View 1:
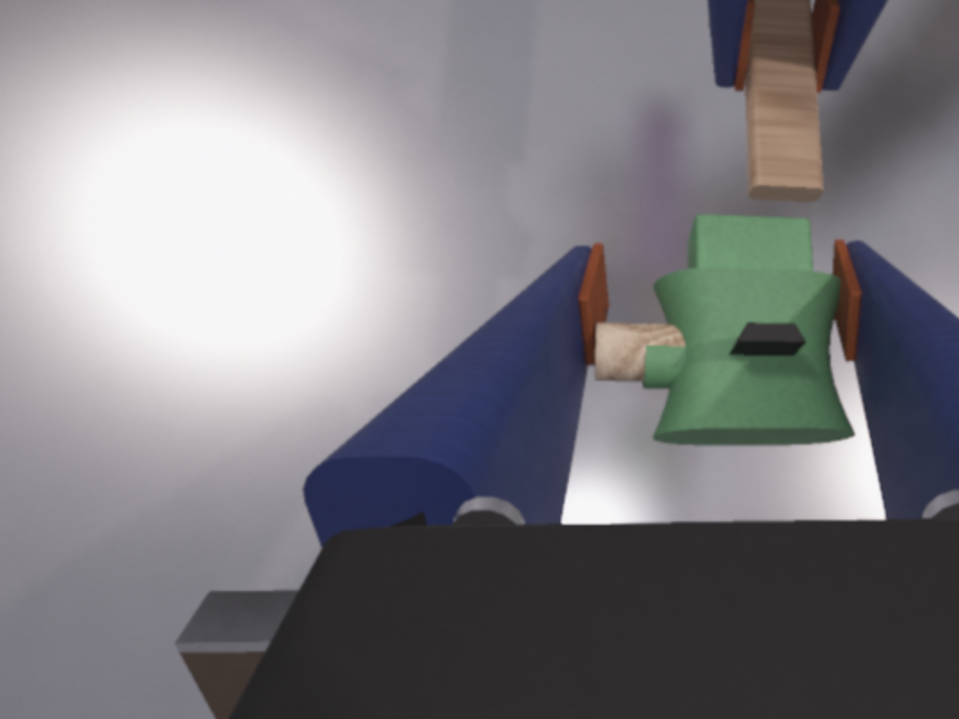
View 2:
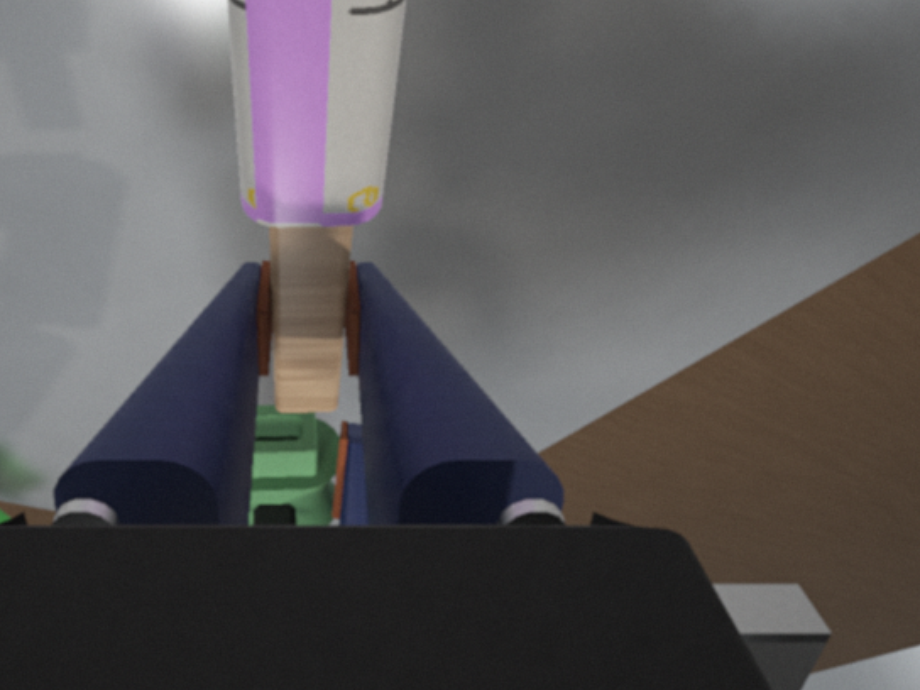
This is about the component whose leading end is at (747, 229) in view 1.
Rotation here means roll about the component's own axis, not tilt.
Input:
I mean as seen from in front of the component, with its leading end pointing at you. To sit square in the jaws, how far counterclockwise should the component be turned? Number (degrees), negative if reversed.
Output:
-9
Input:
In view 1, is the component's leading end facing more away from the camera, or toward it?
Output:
Away
